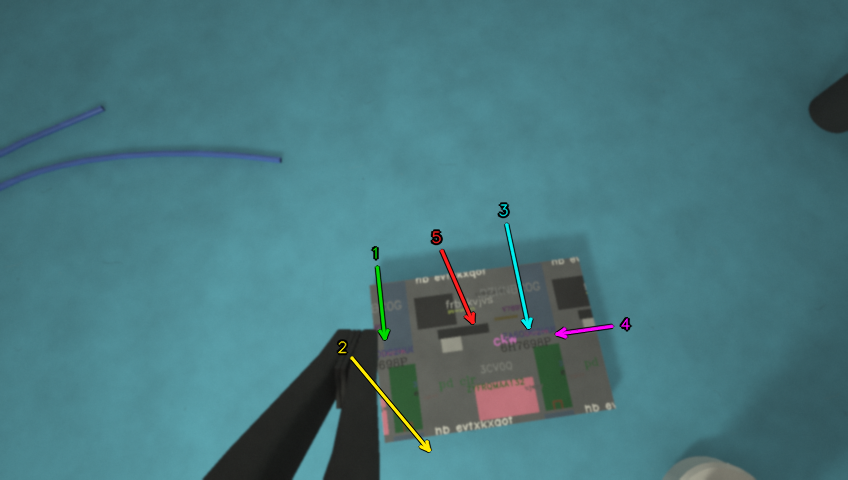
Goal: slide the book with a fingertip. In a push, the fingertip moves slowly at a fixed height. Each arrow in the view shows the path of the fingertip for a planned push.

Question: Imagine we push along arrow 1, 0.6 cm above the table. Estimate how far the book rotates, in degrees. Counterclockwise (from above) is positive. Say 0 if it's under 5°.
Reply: 25
